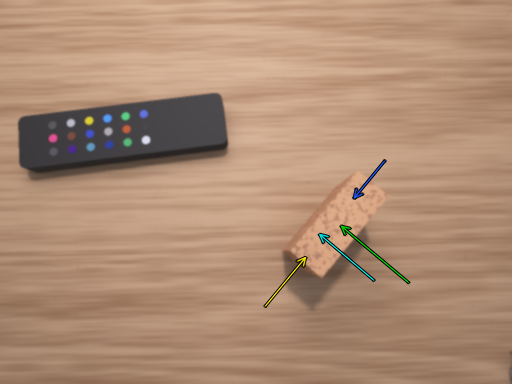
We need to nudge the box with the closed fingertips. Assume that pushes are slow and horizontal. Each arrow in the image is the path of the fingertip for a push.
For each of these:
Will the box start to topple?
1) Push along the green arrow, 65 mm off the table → Yes.
